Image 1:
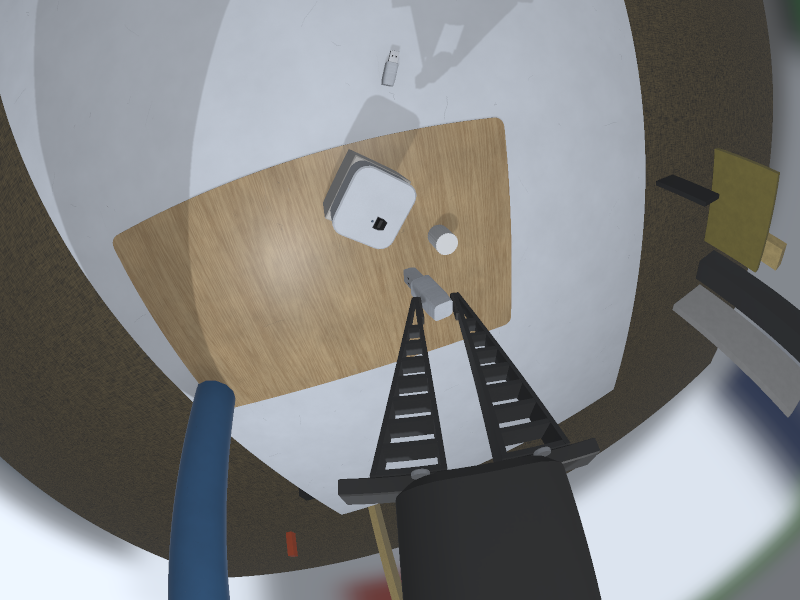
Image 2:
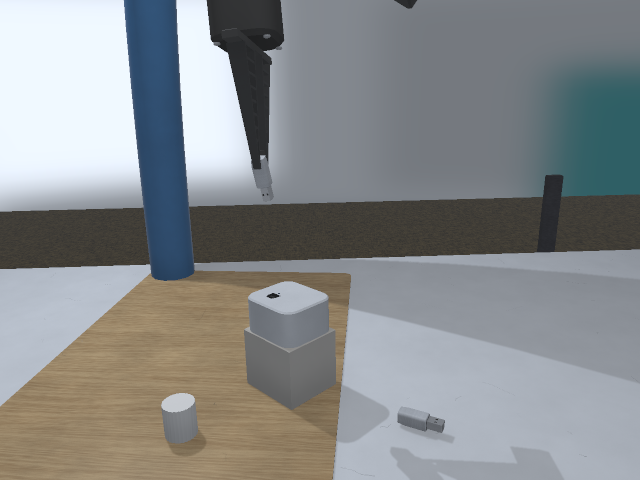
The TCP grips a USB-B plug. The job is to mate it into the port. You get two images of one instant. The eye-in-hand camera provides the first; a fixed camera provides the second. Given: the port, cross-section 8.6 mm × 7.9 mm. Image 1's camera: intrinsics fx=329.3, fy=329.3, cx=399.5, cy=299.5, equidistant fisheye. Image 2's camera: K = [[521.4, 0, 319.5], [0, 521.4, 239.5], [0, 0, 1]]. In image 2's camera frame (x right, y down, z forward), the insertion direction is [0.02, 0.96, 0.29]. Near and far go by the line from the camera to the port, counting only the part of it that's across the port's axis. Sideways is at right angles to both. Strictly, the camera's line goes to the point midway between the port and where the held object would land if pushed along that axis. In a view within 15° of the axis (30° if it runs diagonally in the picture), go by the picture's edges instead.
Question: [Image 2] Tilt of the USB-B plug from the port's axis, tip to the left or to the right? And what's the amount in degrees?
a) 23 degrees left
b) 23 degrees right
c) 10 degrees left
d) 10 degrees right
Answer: d
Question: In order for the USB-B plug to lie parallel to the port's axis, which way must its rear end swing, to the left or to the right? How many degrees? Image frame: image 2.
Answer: 10 degrees right
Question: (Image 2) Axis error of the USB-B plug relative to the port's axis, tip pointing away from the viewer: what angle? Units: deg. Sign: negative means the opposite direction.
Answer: 9
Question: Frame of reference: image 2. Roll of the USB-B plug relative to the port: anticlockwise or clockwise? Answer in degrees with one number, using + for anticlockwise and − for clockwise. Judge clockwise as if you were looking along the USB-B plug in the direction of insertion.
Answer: 35
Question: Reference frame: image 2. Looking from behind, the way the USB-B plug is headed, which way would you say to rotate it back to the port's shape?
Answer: Clockwise.
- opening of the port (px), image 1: [380, 224]
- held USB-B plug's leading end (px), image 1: [409, 273]
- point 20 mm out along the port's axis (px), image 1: [385, 233]
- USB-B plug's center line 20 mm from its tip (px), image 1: [427, 293]
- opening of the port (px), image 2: [272, 296]
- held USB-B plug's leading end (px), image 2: [268, 199]
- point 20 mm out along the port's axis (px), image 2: [271, 273]
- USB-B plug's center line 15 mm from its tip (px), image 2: [263, 182]
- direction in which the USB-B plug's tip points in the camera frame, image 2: [0.18, 0.87, 0.45]
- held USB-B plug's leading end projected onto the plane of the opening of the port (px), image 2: [272, 295]
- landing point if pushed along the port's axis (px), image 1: [379, 224]
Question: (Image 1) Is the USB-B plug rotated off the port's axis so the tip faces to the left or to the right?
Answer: left
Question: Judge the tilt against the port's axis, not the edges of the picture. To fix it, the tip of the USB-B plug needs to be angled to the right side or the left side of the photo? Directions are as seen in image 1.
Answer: It needs to be angled to the right side.
